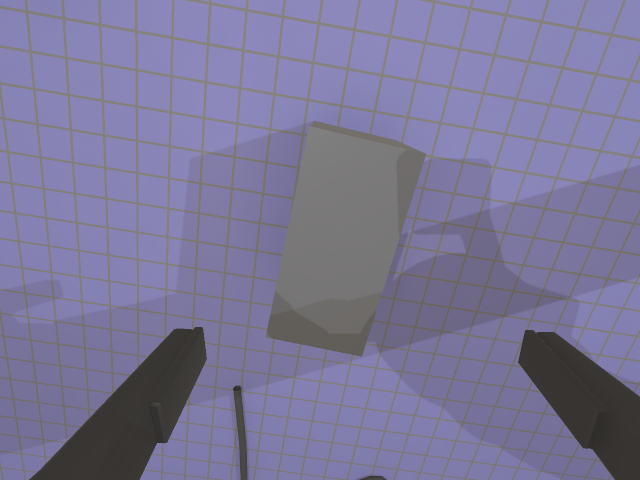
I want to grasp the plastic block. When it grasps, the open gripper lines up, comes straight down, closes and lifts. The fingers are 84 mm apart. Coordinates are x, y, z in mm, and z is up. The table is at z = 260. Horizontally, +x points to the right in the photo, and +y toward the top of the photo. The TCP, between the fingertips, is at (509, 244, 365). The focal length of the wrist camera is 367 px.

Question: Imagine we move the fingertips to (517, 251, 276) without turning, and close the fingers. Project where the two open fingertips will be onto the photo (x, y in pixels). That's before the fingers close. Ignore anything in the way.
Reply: (276, 220) and (449, 221)

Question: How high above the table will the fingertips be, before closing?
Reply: 16 mm

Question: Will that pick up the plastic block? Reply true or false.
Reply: true
